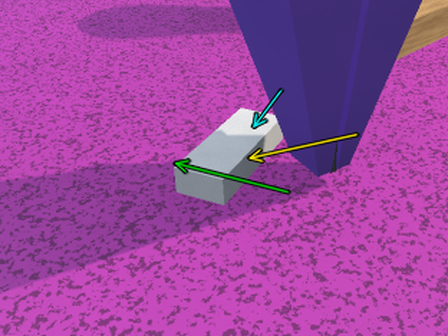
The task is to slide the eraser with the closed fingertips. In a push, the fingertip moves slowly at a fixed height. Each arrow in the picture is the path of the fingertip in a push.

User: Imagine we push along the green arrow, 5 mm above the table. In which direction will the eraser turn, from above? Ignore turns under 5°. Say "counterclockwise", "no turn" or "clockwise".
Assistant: clockwise
